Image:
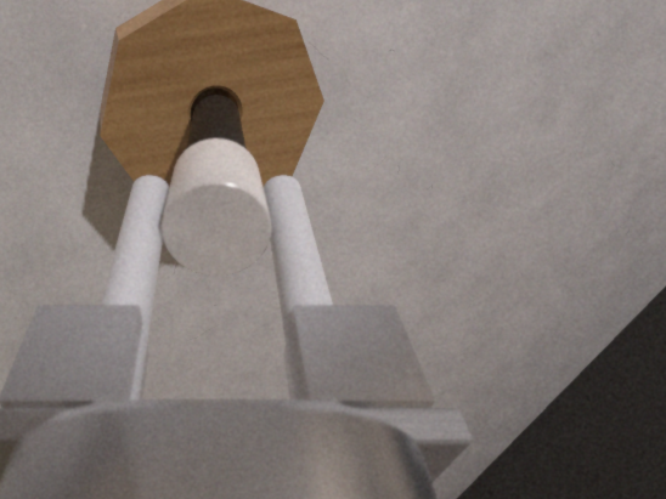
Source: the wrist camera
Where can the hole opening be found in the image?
(215,114)

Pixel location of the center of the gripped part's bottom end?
(216,117)

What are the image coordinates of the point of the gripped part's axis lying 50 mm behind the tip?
(216,147)

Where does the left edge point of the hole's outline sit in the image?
(190,115)

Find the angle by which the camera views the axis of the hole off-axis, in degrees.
22.1°

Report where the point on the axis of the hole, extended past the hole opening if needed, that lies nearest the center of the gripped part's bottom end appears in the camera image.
(217,117)

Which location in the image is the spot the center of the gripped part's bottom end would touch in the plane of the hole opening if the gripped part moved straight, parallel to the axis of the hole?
(213,114)

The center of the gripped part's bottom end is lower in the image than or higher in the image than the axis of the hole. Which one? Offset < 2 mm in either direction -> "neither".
neither

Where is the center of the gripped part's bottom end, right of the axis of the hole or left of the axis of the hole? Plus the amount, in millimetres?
left, 1 mm

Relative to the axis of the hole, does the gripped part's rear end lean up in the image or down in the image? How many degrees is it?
up, 1.9°

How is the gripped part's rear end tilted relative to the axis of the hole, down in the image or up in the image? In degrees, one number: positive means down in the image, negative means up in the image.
-1.9

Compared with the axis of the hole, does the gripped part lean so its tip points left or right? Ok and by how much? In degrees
right, 14.0°

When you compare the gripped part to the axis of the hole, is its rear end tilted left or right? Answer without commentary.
left
